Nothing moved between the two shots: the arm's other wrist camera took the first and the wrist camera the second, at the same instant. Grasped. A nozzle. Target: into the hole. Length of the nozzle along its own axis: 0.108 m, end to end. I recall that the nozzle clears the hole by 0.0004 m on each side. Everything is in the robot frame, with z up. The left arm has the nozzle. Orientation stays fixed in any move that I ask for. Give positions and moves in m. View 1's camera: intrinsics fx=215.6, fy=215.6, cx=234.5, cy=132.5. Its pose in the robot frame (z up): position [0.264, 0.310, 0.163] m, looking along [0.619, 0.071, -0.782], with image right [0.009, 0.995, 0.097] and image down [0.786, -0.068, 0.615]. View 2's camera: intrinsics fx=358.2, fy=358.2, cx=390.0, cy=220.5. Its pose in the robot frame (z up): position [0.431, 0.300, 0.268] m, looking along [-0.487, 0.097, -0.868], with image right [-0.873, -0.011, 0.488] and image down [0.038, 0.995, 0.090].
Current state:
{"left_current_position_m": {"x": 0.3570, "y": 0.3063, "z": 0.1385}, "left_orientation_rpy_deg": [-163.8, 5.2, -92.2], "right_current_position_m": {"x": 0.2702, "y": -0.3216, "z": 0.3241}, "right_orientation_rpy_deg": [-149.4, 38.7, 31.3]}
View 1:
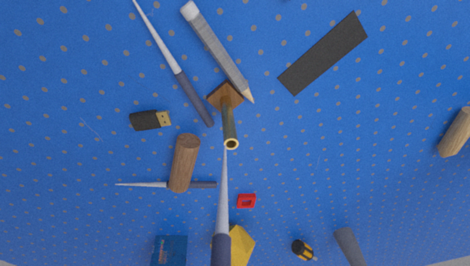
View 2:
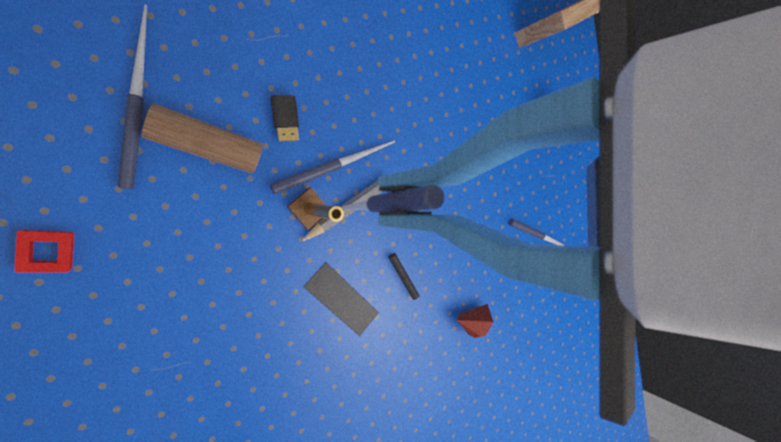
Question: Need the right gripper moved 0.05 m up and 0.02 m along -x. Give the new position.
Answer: {"x": 0.2502, "y": -0.3216, "z": 0.3741}
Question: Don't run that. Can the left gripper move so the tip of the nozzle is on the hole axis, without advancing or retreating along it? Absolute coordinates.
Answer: {"x": 0.3593, "y": 0.3102, "z": 0.1385}
